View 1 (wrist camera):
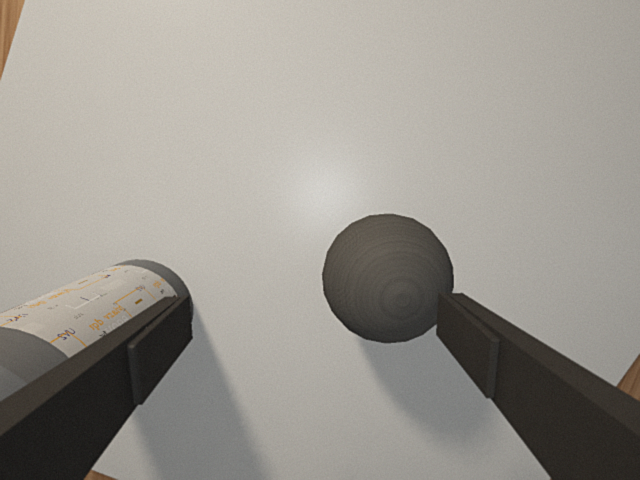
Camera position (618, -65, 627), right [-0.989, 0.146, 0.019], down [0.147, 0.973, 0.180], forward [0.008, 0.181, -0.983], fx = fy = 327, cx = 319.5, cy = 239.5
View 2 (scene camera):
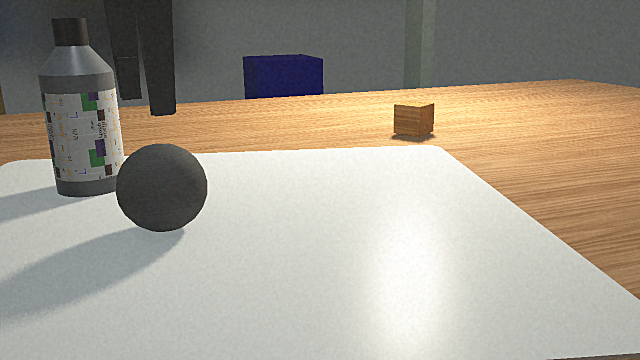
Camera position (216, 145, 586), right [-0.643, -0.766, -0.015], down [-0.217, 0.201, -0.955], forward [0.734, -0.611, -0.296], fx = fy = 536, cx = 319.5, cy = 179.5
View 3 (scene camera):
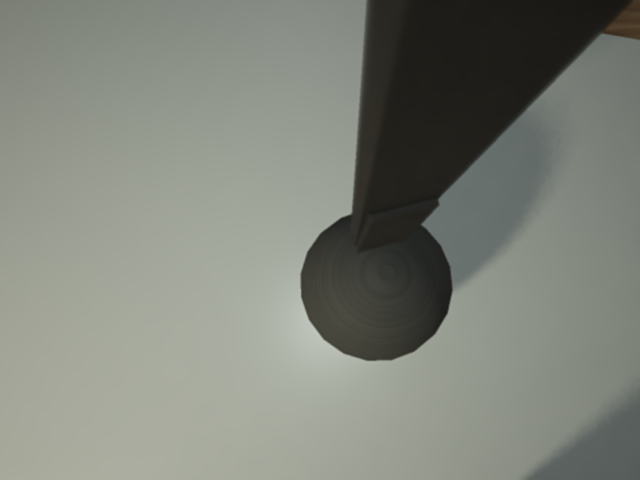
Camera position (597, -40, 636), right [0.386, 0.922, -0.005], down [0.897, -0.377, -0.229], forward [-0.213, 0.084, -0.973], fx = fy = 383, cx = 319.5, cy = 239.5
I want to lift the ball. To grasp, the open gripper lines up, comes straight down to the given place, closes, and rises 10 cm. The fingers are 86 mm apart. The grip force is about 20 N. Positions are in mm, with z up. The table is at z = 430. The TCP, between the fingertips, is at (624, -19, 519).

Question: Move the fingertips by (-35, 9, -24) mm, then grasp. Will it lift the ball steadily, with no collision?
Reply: No.

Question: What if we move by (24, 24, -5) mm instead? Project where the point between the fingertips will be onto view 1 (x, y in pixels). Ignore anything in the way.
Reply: (261, 376)

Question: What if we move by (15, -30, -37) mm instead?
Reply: (270, 224)

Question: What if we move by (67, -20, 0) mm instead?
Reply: (112, 289)

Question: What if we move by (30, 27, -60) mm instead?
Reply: (267, 324)
